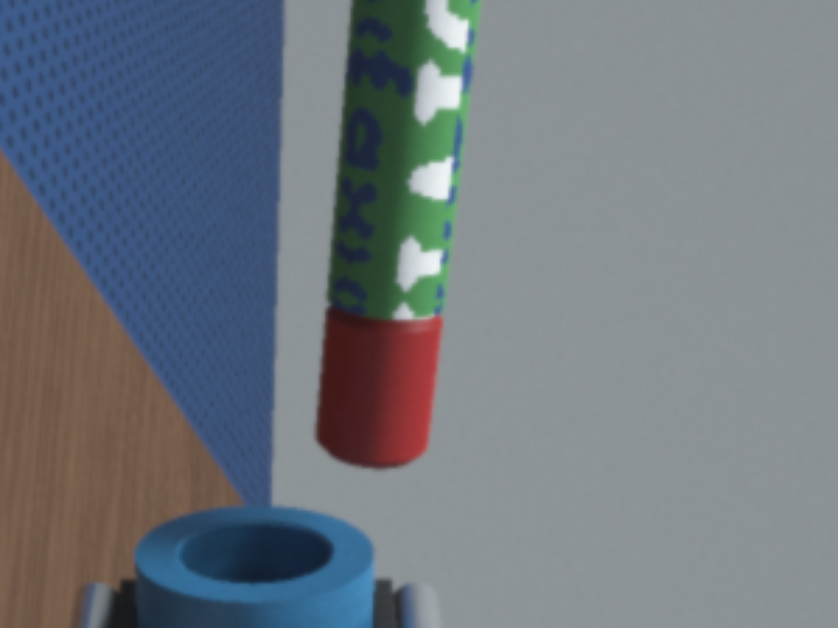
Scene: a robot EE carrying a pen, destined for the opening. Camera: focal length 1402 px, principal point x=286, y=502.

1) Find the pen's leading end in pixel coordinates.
x=370, y=452

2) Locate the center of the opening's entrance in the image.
x=254, y=549

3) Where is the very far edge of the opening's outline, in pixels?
x=257, y=520

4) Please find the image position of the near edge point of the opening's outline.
x=251, y=582

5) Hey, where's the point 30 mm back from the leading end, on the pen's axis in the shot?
x=409, y=65

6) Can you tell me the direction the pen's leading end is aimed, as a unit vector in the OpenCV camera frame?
[-0.07, 0.91, 0.40]

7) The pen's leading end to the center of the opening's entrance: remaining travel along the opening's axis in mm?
7.5 mm

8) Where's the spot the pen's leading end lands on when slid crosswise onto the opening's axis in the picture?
x=253, y=462

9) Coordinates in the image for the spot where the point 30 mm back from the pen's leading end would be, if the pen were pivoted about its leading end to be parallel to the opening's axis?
x=379, y=63

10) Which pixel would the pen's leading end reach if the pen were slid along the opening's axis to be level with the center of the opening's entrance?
x=368, y=538

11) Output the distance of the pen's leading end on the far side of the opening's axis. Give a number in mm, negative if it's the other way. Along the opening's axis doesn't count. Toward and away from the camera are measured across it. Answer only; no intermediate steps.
2.6

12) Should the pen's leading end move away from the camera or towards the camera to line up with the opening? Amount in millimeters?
Towards, 2.6 mm

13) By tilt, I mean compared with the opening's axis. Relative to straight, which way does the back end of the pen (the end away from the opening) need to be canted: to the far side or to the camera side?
Far side

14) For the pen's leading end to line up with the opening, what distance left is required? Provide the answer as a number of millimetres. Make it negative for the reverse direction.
9.3

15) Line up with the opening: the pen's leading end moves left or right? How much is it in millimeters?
Left, 9.3 mm

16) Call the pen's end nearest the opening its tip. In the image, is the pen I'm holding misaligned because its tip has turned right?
No

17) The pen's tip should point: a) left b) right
b
